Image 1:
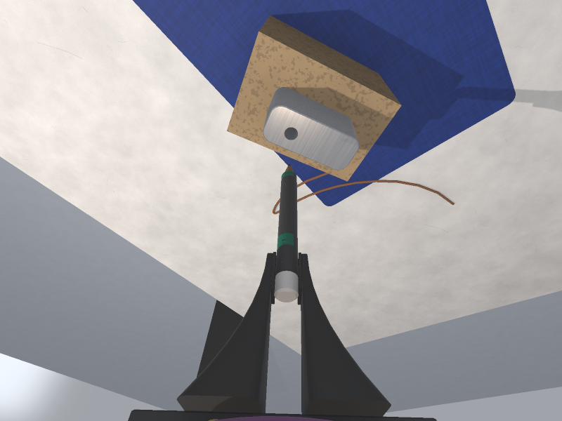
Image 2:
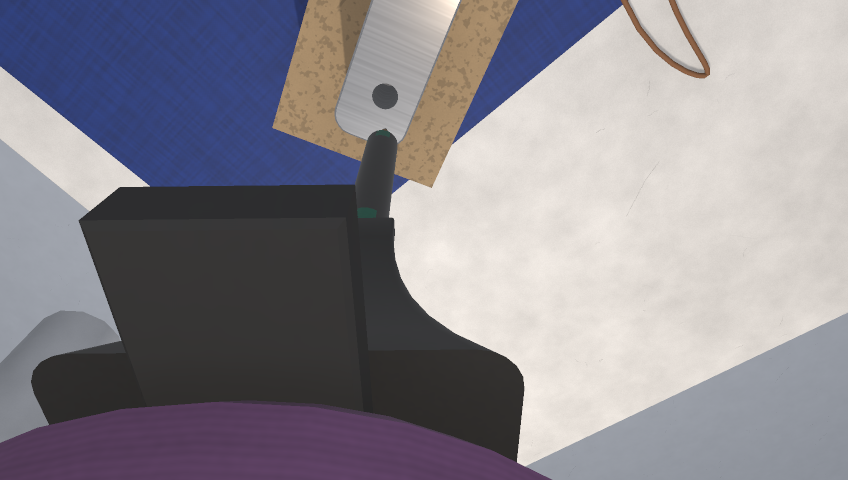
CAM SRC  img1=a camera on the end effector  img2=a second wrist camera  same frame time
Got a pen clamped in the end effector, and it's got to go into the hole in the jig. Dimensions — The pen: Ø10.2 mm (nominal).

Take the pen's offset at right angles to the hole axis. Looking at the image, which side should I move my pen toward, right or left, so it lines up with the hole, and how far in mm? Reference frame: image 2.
Left, 3 mm
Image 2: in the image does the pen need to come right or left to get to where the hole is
left
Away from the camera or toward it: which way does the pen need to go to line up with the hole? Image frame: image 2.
away
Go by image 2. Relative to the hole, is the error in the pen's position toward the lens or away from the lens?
Toward the lens
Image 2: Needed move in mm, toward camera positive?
-1 mm
